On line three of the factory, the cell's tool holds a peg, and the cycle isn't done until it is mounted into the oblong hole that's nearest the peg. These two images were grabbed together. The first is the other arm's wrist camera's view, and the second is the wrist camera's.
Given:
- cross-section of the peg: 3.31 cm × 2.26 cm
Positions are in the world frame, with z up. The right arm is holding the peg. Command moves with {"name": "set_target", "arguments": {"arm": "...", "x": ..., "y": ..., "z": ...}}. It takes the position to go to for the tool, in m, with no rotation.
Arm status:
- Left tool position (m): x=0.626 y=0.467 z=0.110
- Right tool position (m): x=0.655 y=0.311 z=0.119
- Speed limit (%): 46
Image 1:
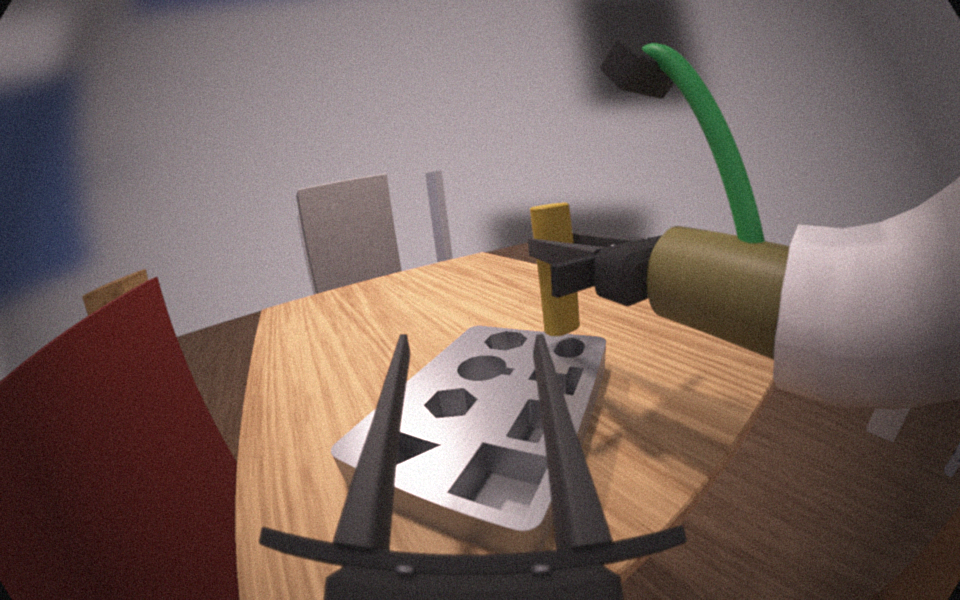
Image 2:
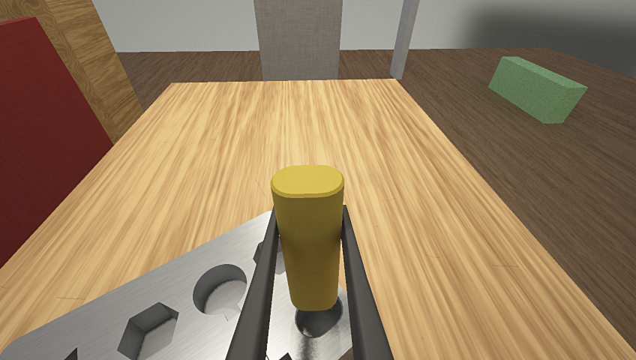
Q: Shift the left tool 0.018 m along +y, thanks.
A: {"name": "set_target", "arguments": {"arm": "left", "x": 0.626, "y": 0.485, "z": 0.110}}
